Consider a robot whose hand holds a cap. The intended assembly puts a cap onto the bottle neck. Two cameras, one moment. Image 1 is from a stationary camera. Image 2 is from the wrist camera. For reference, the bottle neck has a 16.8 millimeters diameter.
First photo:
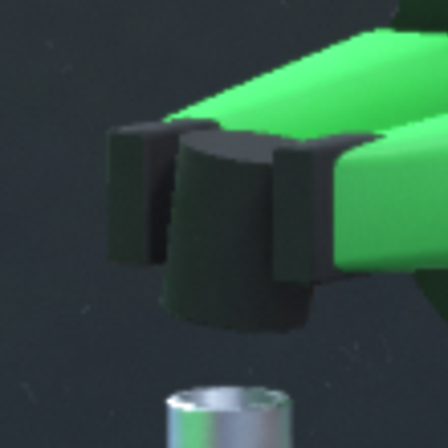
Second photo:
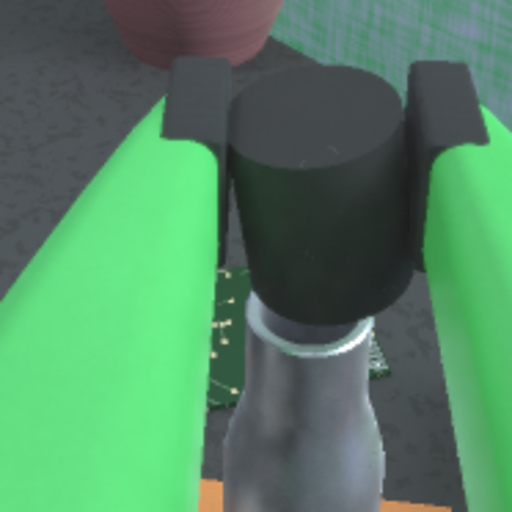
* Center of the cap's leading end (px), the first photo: [235, 313]
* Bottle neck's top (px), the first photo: [229, 397]
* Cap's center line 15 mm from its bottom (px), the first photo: [248, 204]
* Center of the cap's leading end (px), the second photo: [331, 265]
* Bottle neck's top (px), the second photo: [309, 306]
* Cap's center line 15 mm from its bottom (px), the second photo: [319, 168]
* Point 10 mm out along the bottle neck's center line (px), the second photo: [312, 247]
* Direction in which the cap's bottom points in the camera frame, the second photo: [0.13, 0.87, 0.47]
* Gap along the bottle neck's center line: 10.8 mm
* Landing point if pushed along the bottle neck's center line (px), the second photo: [328, 330]
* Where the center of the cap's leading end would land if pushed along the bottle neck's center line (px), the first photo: [235, 391]

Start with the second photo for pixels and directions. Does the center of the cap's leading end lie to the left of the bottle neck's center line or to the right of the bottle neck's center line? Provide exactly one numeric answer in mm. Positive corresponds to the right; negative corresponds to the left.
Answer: 2.6

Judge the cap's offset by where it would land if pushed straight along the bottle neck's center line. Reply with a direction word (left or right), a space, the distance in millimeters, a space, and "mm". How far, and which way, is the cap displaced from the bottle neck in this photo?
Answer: right 2.6 mm

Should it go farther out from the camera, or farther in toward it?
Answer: Farther out from the camera, 4.0 mm.

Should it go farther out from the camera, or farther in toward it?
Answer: Farther out from the camera, 4.0 mm.

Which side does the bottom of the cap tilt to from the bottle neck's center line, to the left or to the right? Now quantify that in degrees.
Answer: 8° right

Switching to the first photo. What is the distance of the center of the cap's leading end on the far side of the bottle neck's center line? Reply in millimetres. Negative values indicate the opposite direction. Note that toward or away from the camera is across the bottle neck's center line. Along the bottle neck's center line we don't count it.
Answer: 4.7
